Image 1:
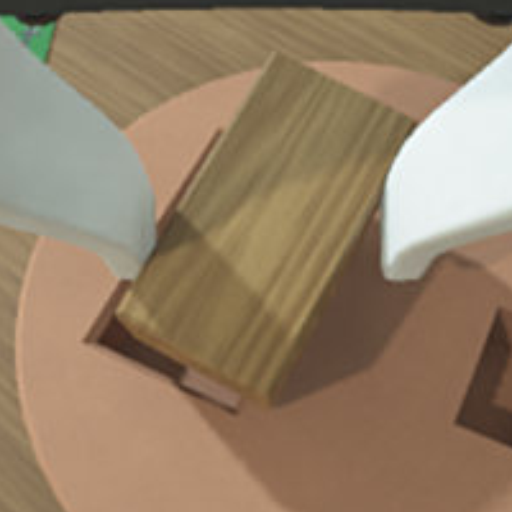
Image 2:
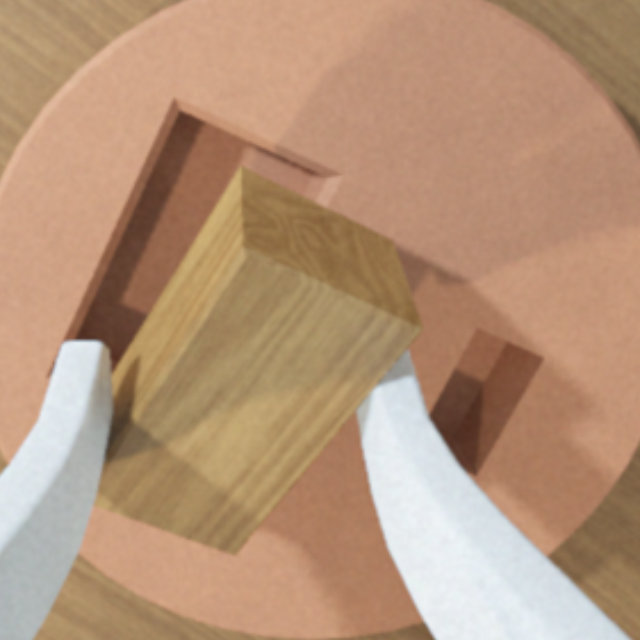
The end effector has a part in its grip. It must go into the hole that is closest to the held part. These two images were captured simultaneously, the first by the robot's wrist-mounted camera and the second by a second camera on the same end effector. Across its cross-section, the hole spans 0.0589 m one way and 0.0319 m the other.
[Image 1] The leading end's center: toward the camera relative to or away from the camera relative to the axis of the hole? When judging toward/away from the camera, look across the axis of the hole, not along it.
Toward
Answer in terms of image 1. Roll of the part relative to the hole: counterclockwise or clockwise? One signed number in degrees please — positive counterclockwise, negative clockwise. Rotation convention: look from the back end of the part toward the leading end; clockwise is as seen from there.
-3
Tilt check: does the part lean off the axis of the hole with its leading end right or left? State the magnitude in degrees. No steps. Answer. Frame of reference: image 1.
2° right
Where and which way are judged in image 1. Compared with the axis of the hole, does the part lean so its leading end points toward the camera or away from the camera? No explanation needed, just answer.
Away
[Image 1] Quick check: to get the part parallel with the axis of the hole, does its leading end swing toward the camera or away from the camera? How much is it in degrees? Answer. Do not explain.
16° toward
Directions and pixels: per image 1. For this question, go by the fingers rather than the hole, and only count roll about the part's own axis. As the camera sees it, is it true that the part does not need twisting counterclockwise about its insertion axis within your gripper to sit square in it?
No
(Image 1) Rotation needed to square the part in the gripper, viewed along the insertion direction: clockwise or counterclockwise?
Counterclockwise
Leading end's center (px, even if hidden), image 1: [271, 251]
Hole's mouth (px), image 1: [228, 257]
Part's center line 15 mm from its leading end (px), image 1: [271, 230]
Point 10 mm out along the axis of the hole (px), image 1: [227, 232]
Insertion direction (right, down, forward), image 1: [-0.03, 0.51, 0.86]
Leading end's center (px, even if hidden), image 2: [237, 317]
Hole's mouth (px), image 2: [191, 278]
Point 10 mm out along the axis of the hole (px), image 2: [189, 297]
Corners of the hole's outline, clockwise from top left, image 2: [179, 110], [329, 179], [202, 433], [58, 374]
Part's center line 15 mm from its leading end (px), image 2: [238, 374]
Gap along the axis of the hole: 9.8 mm
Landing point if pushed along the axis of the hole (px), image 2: [236, 298]
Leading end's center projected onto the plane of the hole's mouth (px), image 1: [269, 275]
